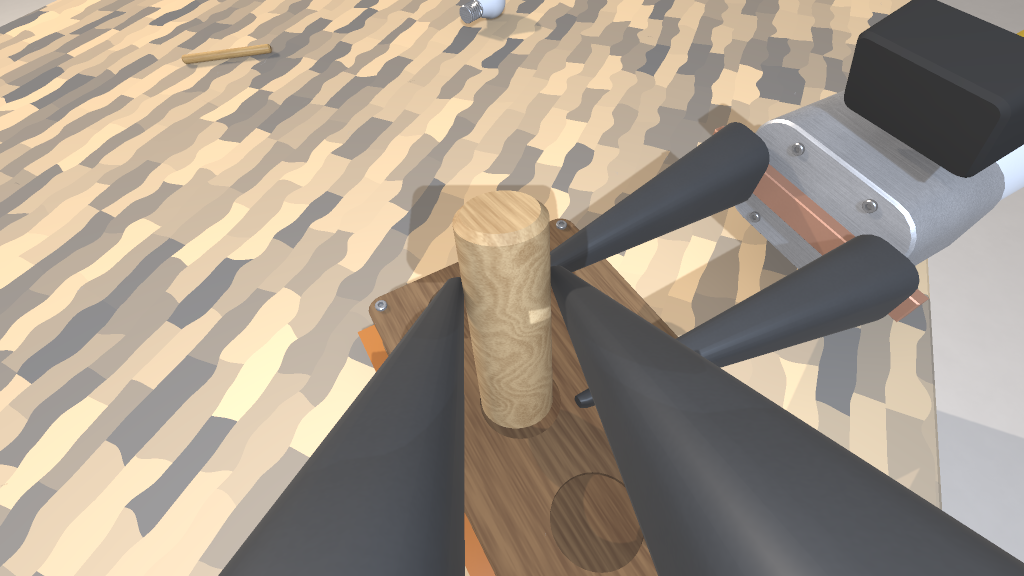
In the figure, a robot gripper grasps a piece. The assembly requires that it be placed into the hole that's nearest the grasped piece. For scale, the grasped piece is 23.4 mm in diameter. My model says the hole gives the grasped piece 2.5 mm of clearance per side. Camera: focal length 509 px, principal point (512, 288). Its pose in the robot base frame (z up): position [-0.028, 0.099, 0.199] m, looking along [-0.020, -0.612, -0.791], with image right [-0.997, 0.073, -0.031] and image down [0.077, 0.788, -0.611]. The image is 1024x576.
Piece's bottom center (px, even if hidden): (517, 401)
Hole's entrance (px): (520, 399)
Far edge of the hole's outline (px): (518, 364)
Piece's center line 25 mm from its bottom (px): (512, 349)
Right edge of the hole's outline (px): (560, 397)
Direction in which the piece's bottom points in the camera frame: [0.06, 0.76, 0.64]
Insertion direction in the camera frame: [0.03, 0.61, 0.79]
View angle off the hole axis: 25°
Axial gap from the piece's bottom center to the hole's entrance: 9.1 mm
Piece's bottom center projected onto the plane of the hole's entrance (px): (517, 413)
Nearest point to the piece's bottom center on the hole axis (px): (519, 387)
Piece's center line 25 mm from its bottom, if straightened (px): (515, 364)
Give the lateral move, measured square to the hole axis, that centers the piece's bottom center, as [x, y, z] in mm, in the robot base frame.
[-1.2, -5.0, 0.0]
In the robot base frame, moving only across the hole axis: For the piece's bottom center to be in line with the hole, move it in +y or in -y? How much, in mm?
-y, 5.0 mm
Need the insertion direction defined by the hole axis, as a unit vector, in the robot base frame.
[0.00, 0.00, -1.00]
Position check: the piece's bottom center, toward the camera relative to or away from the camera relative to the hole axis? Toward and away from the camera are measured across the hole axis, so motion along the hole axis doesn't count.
Toward
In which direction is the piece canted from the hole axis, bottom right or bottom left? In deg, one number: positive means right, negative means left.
1
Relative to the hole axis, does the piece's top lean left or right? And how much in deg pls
Left, 1°
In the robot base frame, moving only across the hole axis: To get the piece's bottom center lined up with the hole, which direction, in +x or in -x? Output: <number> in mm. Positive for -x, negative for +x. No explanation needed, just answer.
1.2
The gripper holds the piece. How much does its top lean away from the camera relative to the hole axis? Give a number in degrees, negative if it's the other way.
12
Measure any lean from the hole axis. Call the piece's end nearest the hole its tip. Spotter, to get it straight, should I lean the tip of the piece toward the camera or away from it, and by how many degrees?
Away from the camera, 12°
